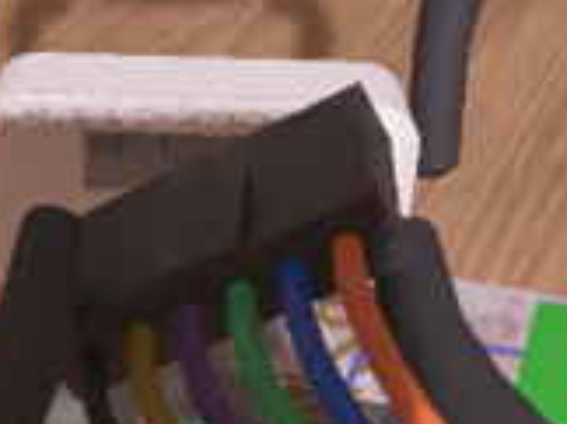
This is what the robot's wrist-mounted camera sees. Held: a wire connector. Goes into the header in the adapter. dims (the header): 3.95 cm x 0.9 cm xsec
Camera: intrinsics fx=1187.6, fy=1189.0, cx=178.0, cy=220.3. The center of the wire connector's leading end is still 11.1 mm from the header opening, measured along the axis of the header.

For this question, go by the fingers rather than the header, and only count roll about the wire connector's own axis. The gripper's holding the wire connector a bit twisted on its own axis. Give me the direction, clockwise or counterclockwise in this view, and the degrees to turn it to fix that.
Clockwise, 32°

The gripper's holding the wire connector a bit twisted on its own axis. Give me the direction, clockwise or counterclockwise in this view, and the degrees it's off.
Counterclockwise, 32°

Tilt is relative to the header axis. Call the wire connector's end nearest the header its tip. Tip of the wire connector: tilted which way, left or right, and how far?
4° to the right

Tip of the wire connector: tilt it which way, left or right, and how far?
4° to the left

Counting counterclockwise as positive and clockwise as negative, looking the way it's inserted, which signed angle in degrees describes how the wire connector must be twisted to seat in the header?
-32°

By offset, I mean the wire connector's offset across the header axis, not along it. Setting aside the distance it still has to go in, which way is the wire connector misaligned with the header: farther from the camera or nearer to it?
Nearer

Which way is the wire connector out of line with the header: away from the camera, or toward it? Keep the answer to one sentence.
It is out of line toward the camera.
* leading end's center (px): (231,176)
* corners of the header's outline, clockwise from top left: (81,130), (382,139), (374,199), (82,189)
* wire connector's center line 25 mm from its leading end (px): (217,289)
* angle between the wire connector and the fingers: 4 degrees
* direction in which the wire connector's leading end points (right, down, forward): [0.10, -0.51, 0.86]
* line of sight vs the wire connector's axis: 29 degrees
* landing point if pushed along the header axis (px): (230,135)
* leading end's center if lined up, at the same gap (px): (231,207)
